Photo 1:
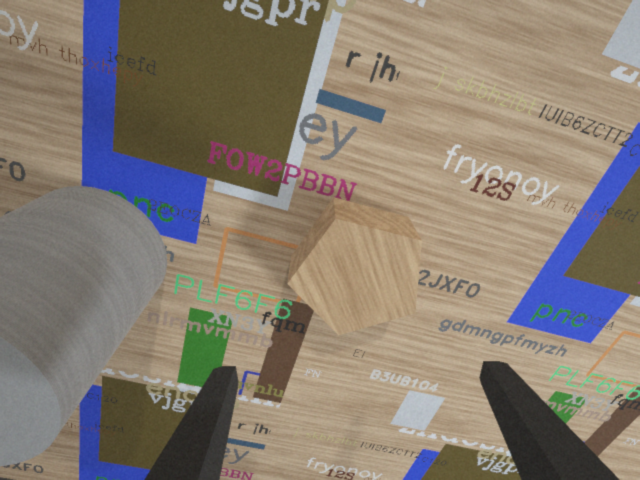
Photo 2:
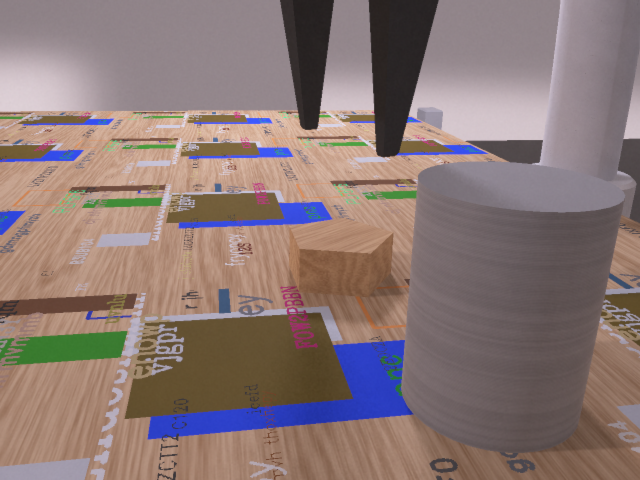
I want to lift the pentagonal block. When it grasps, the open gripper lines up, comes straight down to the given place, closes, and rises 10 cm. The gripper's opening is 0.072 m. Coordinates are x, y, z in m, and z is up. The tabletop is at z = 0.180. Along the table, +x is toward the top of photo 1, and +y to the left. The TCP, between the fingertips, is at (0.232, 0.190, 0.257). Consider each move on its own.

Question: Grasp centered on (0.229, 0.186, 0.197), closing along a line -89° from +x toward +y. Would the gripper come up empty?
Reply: No

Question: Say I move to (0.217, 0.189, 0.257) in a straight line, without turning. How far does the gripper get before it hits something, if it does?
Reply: All the way

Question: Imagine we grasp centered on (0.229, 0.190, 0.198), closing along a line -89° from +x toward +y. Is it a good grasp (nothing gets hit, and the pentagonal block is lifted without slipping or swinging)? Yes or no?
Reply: Yes

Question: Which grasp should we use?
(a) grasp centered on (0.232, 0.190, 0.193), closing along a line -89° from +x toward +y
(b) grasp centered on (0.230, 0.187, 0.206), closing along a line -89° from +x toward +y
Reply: (a)

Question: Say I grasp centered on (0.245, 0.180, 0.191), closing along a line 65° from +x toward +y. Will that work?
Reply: Yes

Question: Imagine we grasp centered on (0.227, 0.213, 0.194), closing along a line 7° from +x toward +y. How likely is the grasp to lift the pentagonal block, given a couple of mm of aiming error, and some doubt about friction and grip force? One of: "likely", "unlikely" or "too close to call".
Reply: unlikely

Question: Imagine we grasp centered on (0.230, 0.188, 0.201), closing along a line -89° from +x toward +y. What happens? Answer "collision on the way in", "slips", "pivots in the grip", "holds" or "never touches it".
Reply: holds

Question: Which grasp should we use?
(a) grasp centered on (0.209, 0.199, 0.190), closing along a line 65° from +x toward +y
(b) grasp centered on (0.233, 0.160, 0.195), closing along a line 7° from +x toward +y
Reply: (b)

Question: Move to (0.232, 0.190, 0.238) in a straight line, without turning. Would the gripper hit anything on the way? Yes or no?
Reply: No

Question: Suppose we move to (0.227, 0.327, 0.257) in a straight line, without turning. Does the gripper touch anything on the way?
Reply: Yes
